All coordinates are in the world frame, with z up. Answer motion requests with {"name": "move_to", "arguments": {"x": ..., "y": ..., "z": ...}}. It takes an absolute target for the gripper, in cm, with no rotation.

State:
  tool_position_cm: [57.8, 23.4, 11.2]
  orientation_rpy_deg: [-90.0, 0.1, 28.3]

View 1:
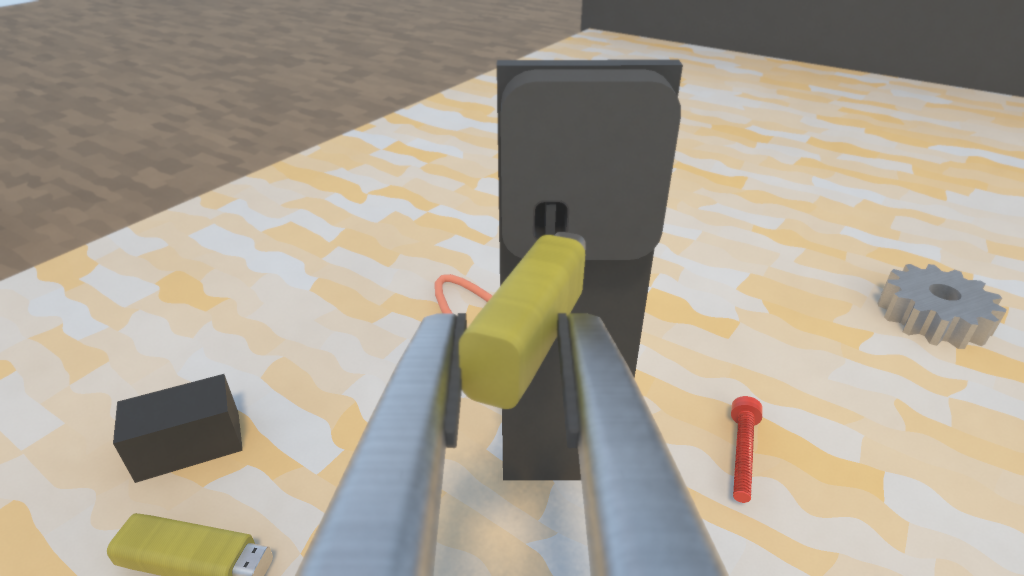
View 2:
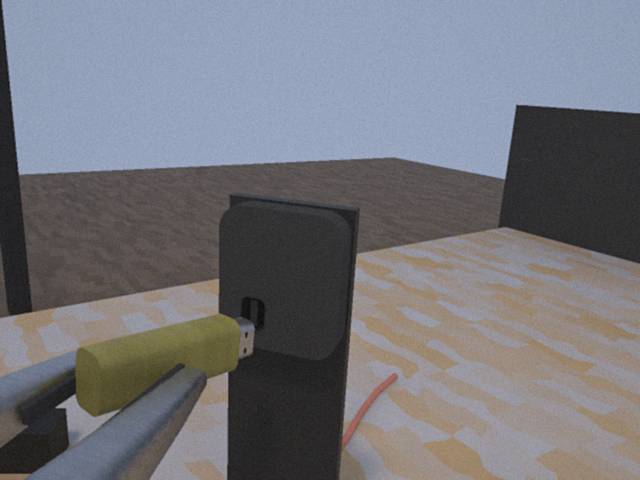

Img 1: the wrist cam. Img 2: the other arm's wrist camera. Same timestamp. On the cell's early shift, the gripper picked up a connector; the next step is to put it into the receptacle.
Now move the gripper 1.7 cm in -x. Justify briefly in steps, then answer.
Now at [57.8, 23.4, 11.2]
Move by [-1.7, 0.0, 0.0]
x: 57.8 - 1.7 = 56.1
y: 23.4 + 0.0 = 23.4
z: 11.2 + 0.0 = 11.2
Answer: {"name": "move_to", "arguments": {"x": 56.1, "y": 23.4, "z": 11.2}}

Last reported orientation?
[-90.0, 0.1, 28.3]
